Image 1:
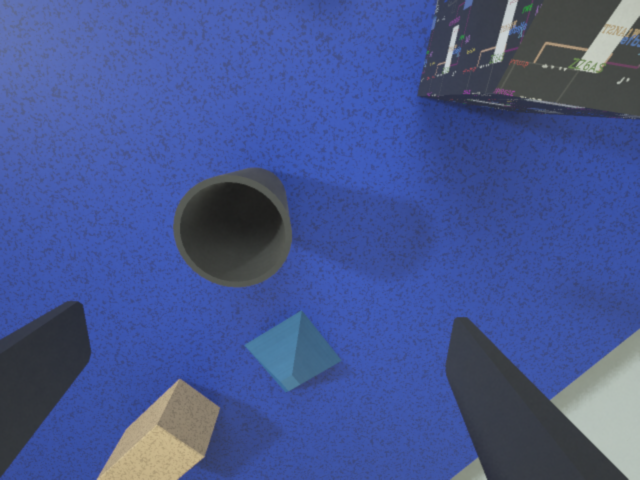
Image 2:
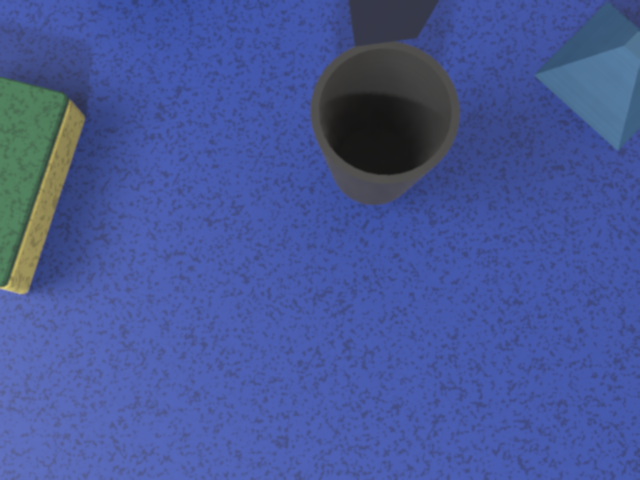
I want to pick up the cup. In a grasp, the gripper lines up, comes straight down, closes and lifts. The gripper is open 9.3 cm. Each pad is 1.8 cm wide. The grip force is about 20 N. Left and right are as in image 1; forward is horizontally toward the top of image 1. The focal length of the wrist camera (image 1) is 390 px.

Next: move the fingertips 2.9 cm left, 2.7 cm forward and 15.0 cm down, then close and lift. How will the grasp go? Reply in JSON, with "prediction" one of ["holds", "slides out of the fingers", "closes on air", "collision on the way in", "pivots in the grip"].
{"prediction": "slides out of the fingers"}

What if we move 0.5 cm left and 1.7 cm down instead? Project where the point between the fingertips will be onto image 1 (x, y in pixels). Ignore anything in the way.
(260, 303)

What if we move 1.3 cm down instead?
(275, 310)
